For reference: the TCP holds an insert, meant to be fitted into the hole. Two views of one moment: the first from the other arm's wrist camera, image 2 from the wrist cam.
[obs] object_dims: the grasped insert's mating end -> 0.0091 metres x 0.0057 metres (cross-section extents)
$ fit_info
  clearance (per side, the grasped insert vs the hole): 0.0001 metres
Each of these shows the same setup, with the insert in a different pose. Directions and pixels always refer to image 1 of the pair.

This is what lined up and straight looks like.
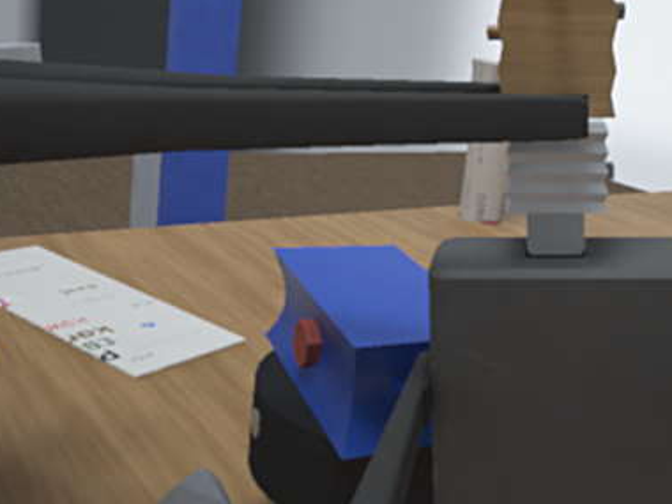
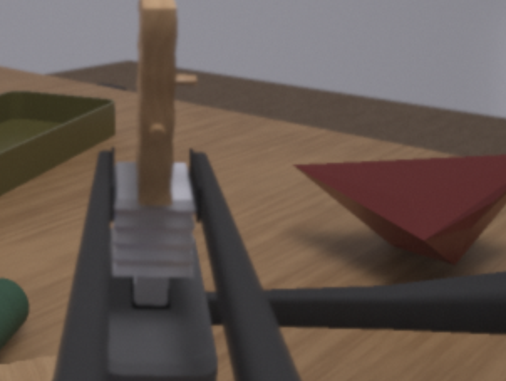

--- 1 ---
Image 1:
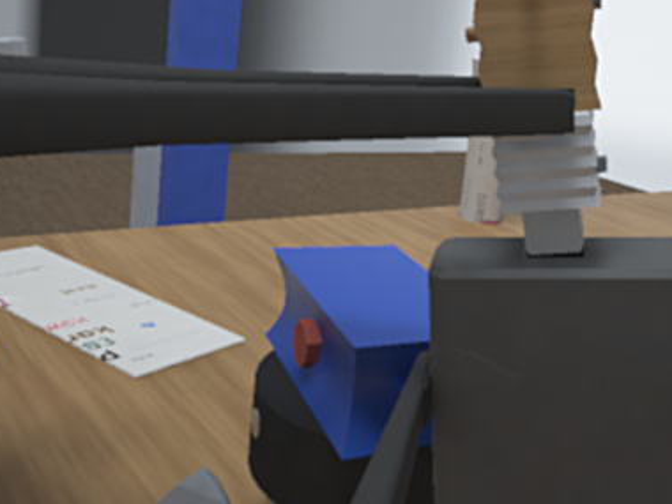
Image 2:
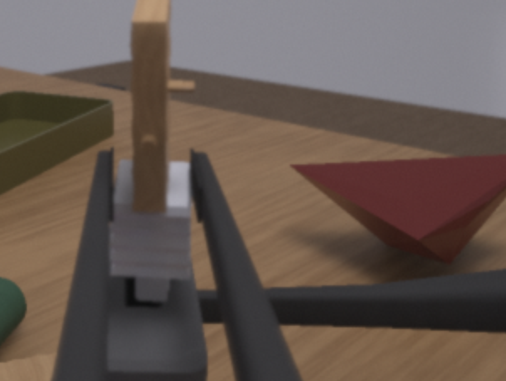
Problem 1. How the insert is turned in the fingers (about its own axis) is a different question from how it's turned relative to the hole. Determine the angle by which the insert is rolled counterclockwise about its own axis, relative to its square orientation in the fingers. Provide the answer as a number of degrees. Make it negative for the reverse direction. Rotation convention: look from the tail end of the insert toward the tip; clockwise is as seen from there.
-6

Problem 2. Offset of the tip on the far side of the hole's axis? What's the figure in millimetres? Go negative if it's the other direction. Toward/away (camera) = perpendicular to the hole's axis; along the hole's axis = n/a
-2

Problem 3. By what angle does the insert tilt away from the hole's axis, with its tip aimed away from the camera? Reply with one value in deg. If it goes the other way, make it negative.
-1
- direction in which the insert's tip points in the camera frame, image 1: [0.10, 0.98, 0.18]

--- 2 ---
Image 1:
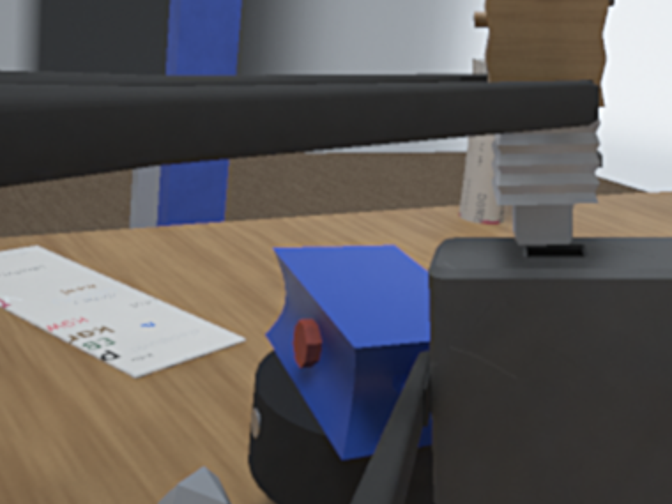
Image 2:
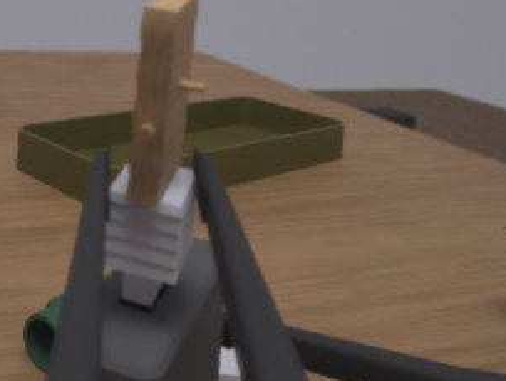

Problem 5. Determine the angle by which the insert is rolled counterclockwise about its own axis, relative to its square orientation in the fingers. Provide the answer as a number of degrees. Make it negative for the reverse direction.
-17

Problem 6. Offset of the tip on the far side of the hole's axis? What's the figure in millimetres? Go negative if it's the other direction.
-1

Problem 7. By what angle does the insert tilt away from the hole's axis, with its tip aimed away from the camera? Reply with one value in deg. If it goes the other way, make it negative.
3
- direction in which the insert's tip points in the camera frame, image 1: [-0.01, 0.97, 0.26]

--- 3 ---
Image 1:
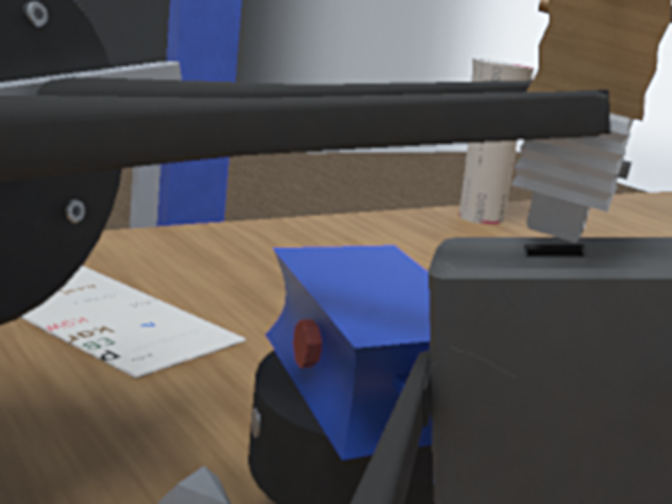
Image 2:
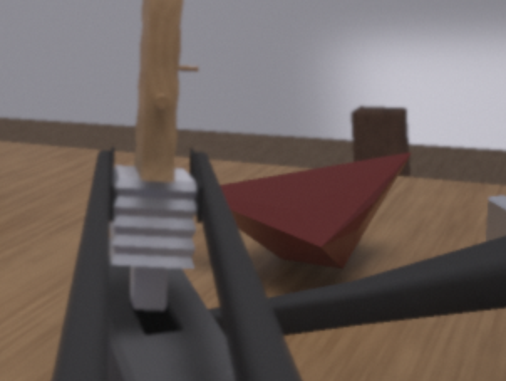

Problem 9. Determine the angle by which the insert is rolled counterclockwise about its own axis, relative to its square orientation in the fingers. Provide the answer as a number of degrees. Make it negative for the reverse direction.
2

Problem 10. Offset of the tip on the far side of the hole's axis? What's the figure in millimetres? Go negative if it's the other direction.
2

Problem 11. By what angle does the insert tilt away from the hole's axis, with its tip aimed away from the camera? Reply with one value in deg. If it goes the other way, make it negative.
6
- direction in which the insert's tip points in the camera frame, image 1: [-0.22, 0.92, 0.31]

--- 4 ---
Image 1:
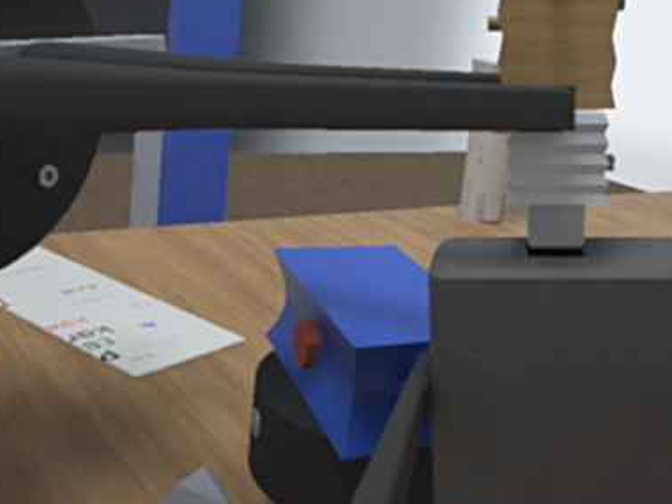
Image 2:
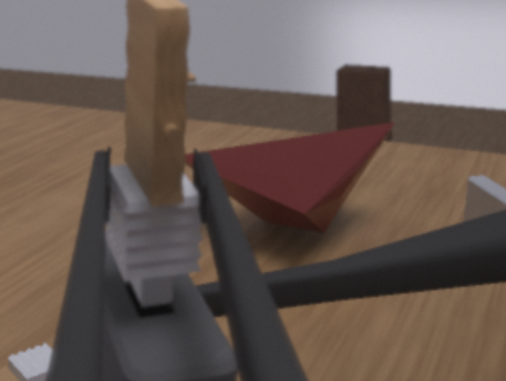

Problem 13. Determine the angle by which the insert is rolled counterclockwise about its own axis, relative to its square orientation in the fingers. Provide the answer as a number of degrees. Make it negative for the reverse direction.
14

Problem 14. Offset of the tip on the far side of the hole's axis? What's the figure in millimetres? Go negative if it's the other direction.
0

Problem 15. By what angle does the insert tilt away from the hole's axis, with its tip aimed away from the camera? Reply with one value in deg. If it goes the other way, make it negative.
0
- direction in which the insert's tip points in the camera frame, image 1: [0.00, 0.98, 0.21]

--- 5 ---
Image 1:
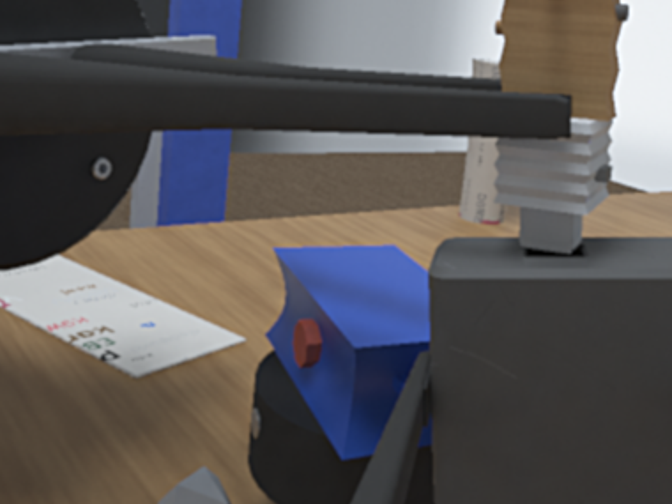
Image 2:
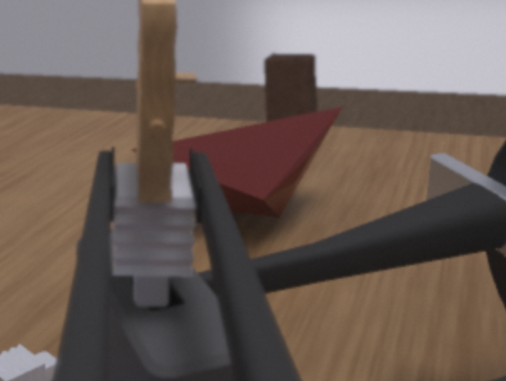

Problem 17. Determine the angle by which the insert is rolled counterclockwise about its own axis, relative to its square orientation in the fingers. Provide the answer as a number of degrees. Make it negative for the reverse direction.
0

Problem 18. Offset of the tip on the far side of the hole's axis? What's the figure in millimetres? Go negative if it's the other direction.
2

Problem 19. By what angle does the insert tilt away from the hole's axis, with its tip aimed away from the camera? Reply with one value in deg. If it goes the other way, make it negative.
1
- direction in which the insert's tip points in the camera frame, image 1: [-0.04, 0.97, 0.23]
